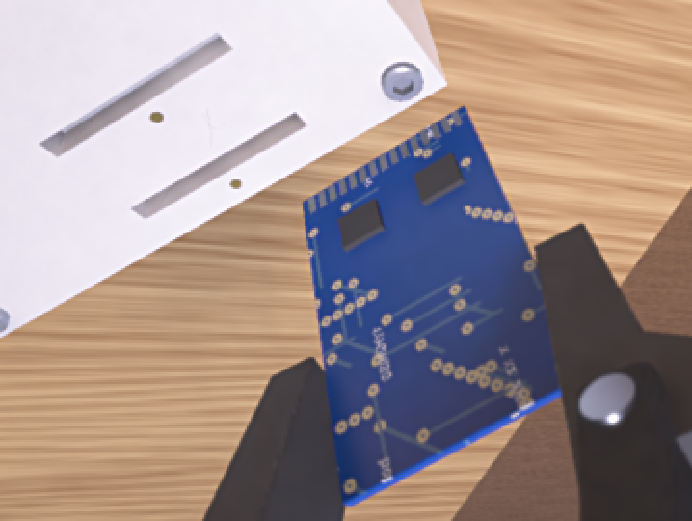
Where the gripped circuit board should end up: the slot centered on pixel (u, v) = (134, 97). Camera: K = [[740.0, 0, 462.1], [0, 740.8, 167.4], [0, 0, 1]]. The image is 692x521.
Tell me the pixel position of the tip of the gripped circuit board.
(383,156)

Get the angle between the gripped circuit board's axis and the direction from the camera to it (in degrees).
39°

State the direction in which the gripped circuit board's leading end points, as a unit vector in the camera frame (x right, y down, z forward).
[-0.25, -0.62, 0.74]

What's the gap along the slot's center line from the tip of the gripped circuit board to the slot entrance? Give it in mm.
4 mm

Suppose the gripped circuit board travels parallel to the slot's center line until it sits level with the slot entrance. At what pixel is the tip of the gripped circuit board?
(380,141)

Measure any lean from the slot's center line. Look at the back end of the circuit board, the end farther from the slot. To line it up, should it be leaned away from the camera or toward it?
Away

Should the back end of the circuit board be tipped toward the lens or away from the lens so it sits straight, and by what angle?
Away from the lens, 4°

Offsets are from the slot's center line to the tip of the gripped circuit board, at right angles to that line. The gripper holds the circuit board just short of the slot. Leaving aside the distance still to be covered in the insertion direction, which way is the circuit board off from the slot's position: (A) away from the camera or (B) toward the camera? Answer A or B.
A

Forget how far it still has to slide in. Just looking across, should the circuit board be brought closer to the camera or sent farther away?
closer

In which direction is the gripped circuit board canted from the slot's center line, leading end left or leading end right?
left

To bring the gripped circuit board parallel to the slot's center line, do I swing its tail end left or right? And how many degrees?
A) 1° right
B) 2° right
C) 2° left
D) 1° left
C

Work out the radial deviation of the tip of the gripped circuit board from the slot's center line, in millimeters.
39 mm
